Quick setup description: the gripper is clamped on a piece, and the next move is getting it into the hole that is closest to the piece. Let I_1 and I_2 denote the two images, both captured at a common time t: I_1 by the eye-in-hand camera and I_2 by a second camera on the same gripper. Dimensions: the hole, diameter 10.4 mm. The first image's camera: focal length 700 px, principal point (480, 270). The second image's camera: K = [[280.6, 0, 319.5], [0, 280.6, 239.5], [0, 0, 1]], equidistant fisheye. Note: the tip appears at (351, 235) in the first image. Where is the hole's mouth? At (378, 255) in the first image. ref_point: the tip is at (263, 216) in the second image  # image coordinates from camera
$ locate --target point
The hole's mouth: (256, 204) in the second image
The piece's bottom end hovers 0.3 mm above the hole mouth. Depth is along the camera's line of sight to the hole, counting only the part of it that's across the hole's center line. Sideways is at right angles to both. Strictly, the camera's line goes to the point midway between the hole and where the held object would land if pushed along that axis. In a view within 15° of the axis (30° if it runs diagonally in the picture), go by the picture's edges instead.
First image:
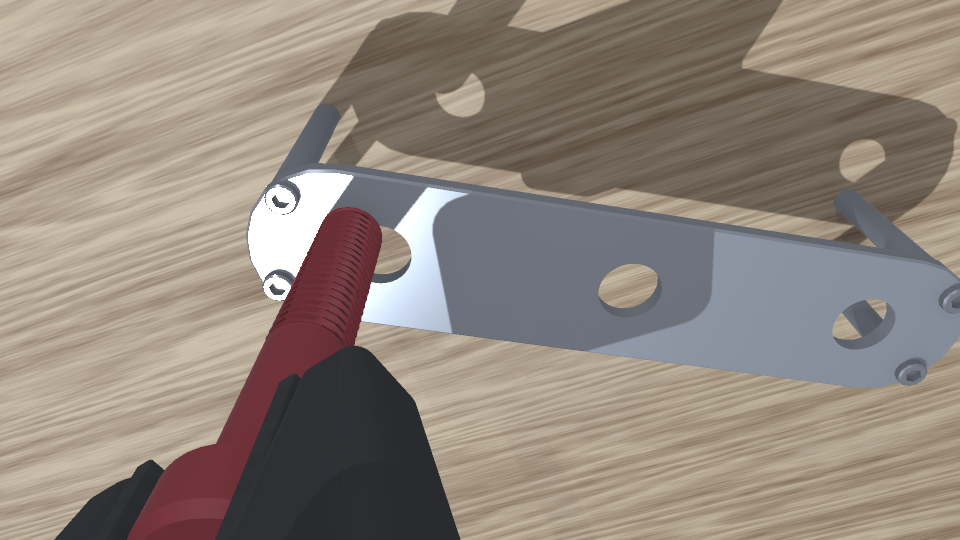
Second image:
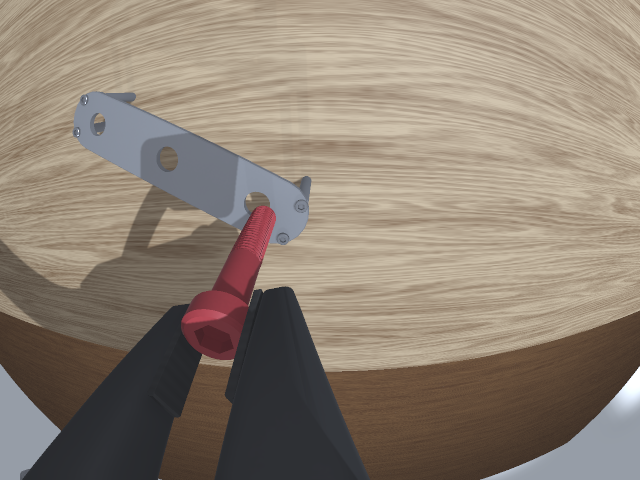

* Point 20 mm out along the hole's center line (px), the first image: (362, 328)
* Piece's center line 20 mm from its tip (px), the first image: (326, 301)
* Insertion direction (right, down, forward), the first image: [-0.02, -0.51, 0.86]
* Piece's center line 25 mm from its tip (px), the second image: (249, 249)
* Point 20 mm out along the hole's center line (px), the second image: (243, 225)
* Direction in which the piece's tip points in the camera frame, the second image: [0.00, -0.48, 0.88]
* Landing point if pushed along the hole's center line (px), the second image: (263, 216)
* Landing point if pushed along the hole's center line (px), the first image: (351, 234)
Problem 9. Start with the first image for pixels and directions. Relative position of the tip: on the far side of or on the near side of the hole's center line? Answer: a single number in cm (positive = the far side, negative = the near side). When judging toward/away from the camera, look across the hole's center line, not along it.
-0.25
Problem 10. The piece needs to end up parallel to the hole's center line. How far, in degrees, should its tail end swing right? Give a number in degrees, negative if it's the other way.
2
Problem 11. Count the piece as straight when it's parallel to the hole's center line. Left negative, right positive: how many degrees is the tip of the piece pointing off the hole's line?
2°
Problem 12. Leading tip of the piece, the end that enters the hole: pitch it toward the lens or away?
Toward the lens
